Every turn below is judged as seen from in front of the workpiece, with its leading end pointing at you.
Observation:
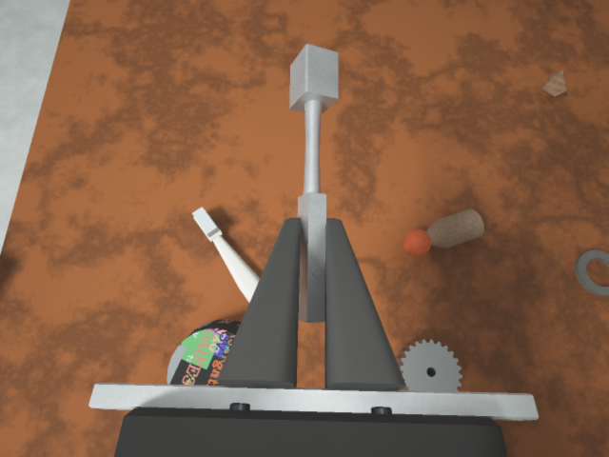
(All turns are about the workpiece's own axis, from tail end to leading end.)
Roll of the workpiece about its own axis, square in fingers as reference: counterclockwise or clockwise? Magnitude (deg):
25 degrees counterclockwise
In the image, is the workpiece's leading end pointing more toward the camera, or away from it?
away
